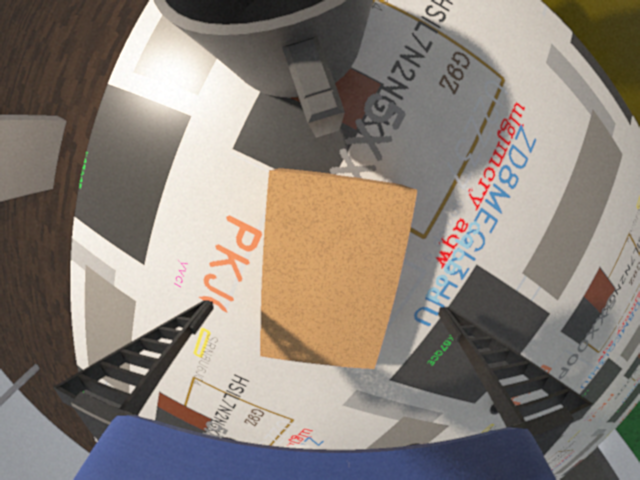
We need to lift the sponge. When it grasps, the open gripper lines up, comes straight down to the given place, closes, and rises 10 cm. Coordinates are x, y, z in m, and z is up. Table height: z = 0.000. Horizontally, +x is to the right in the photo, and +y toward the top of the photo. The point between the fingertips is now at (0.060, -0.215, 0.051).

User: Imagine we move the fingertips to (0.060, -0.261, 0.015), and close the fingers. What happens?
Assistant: It's held firmly, and lifts cleanly.

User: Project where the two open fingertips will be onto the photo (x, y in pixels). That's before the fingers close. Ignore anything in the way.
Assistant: (245, 337) and (407, 342)

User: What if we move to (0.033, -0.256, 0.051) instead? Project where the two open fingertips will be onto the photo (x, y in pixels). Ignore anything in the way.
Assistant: (185, 360) and (375, 375)

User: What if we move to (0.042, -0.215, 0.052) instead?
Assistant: (181, 302) and (402, 313)

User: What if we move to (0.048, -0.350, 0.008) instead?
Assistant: (248, 409) and (373, 415)

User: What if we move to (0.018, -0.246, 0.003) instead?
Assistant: (193, 304) and (345, 314)

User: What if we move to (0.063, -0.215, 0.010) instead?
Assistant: (243, 272) and (419, 276)

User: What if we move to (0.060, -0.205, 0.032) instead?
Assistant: (224, 270) and (429, 275)

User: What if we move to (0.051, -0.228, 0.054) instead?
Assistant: (200, 326) and (418, 335)

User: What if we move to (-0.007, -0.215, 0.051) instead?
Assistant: (114, 293) and (297, 312)
